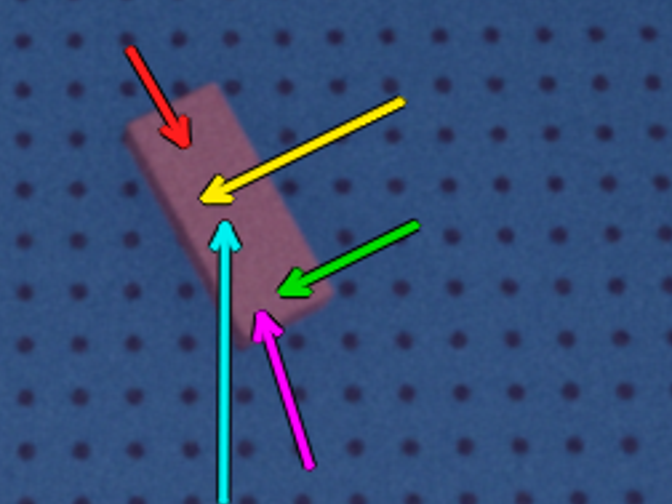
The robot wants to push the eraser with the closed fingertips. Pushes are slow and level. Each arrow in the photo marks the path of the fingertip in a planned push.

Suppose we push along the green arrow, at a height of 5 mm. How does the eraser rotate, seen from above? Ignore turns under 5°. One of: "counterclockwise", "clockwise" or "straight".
clockwise

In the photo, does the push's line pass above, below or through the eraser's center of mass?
Below it
